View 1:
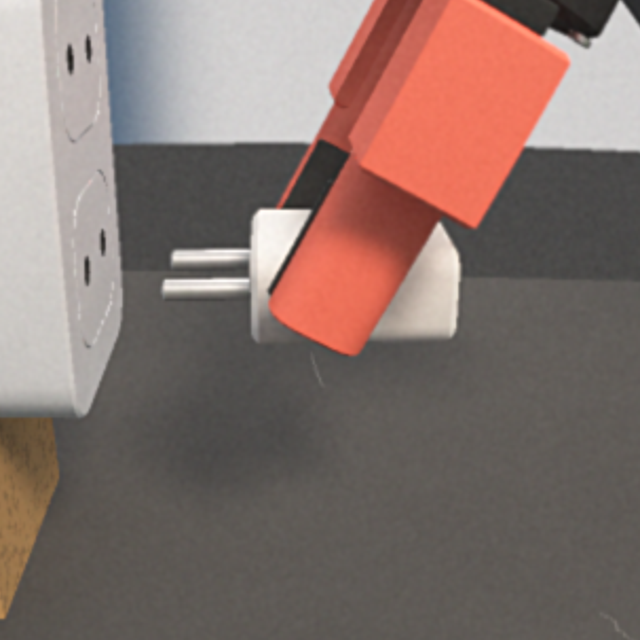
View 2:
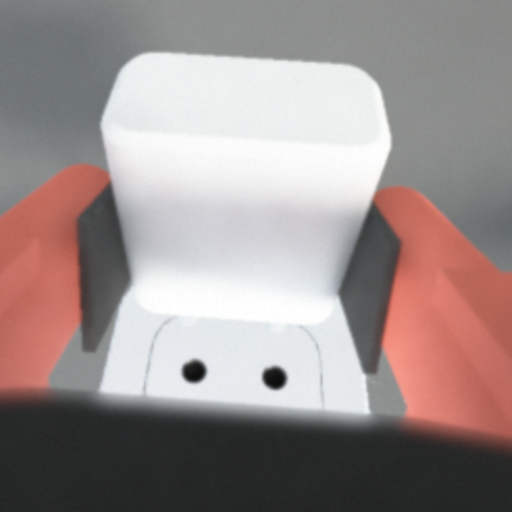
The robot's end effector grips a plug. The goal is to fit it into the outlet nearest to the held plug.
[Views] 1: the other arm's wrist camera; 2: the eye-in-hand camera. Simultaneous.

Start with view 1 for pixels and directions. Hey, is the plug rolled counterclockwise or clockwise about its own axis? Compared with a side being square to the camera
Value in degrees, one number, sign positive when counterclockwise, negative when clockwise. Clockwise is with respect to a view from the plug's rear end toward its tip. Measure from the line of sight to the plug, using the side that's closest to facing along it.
+20

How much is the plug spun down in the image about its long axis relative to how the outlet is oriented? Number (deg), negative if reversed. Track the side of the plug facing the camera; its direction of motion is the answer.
0

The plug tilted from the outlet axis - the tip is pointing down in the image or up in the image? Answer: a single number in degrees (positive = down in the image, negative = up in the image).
0

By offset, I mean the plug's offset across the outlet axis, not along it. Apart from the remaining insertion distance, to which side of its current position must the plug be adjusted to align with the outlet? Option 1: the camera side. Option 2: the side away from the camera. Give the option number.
1

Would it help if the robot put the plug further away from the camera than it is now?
No
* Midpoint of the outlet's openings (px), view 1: (95, 256)
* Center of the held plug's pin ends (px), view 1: (167, 275)
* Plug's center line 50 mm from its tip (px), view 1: (398, 272)
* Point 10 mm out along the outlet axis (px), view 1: (141, 255)
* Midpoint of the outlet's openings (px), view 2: (234, 374)
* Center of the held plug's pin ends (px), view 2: (231, 322)
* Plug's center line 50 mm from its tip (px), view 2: (243, 152)
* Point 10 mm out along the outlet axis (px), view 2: (236, 355)
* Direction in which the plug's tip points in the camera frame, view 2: [-0.03, 0.66, 0.75]
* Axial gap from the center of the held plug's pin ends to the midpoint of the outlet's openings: 15.3 mm
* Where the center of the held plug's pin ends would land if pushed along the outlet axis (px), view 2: (229, 353)
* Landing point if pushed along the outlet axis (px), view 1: (98, 276)
